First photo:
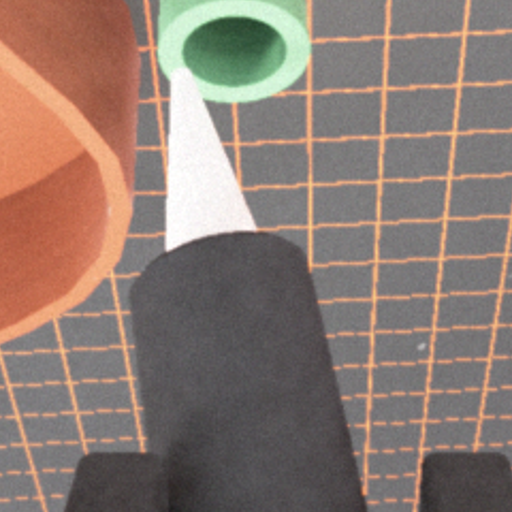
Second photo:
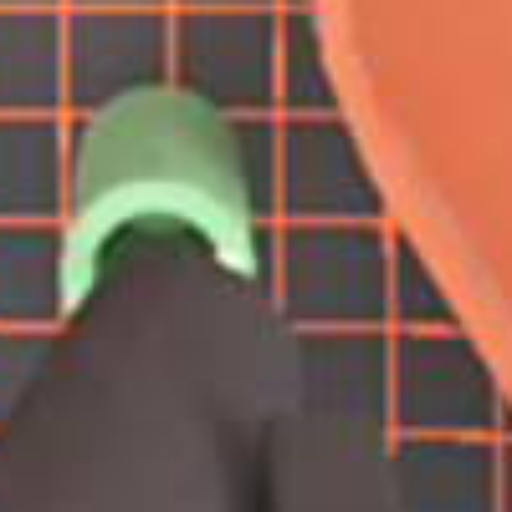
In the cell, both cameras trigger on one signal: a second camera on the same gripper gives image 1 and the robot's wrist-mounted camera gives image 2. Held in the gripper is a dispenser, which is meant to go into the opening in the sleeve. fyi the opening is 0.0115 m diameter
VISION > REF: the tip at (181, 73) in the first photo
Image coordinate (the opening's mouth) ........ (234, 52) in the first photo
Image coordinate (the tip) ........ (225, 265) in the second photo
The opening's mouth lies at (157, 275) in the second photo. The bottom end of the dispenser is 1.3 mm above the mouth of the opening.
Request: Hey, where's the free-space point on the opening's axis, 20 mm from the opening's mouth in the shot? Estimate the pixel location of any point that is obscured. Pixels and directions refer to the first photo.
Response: (237, 208)
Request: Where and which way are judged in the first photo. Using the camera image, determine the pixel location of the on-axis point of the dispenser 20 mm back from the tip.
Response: (211, 240)
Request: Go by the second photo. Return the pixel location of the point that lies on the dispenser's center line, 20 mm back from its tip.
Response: (190, 349)
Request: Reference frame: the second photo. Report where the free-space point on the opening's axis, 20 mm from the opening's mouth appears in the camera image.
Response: (154, 389)
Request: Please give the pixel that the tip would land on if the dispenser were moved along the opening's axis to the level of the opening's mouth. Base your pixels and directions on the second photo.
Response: (225, 258)
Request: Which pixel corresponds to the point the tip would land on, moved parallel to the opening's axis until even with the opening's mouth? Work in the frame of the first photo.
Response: (181, 64)
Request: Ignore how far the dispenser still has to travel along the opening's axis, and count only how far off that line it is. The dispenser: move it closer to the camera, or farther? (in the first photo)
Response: Closer
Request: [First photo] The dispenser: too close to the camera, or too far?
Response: Too far
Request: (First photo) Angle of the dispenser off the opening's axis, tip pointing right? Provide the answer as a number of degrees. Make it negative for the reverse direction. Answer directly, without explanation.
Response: -9
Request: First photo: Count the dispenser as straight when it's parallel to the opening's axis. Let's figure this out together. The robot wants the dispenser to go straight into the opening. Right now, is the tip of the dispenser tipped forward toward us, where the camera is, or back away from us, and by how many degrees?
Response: Forward toward us, 6 degrees.
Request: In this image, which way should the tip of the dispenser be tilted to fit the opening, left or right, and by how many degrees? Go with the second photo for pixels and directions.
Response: Left, 9 degrees
